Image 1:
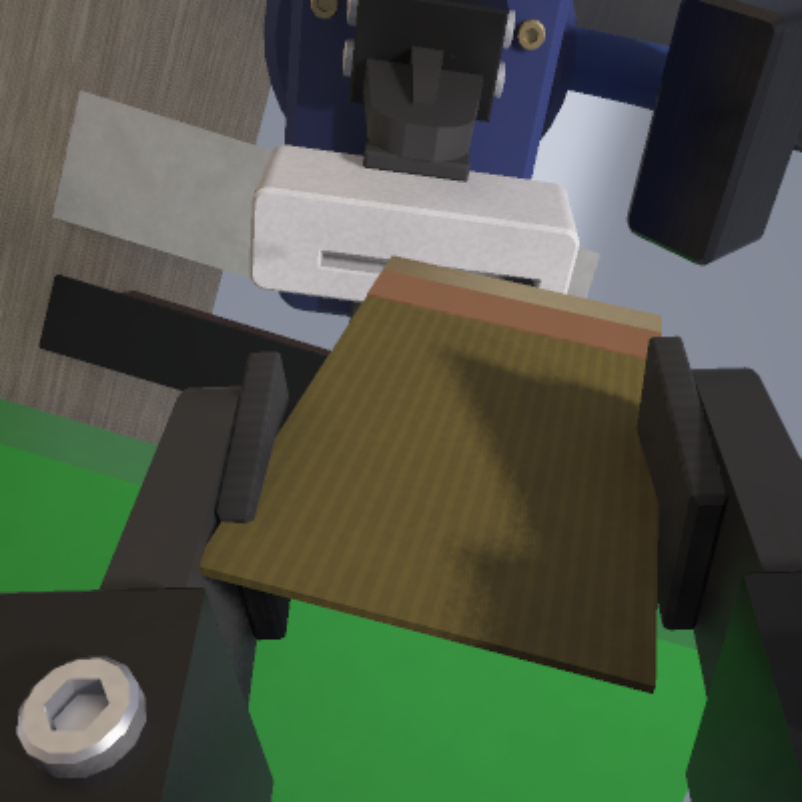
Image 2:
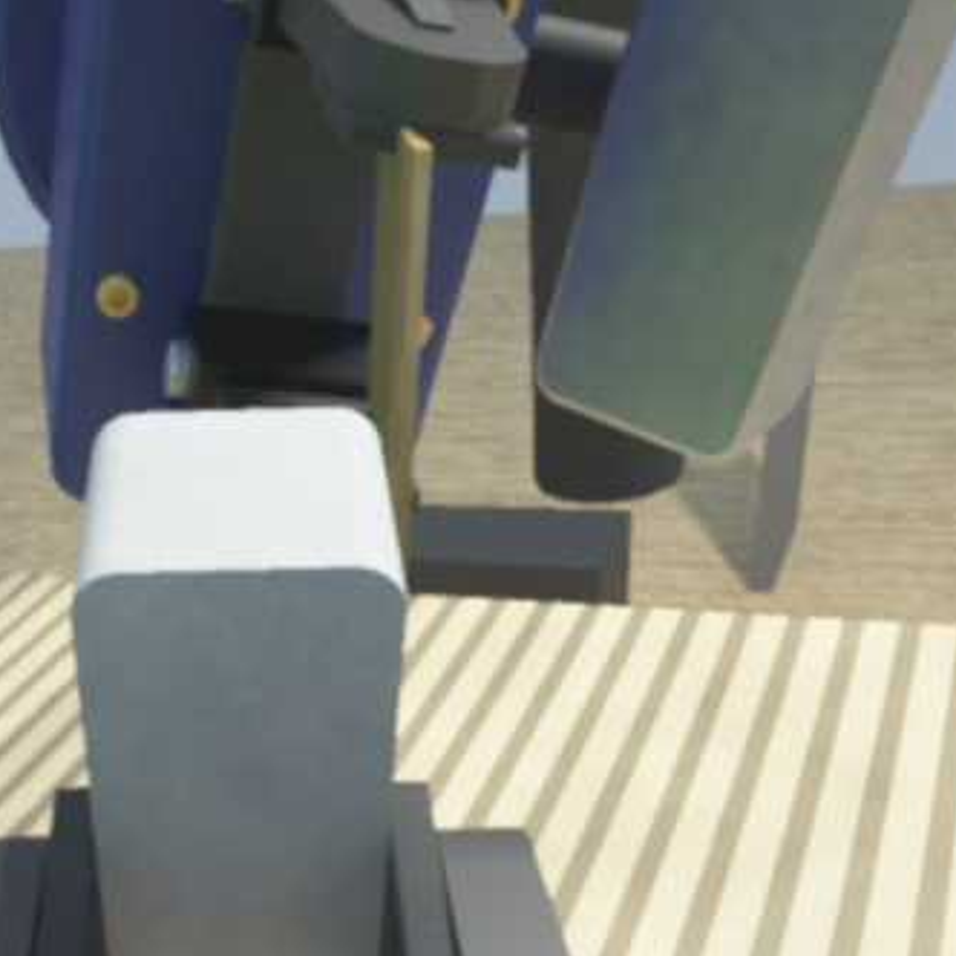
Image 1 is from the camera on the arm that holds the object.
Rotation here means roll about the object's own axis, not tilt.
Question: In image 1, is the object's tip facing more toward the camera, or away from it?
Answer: Away
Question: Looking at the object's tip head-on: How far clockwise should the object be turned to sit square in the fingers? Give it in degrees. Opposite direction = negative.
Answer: 11
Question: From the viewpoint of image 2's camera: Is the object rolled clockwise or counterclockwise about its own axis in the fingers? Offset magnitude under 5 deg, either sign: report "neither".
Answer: Counterclockwise
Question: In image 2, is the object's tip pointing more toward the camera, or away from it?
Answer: Toward
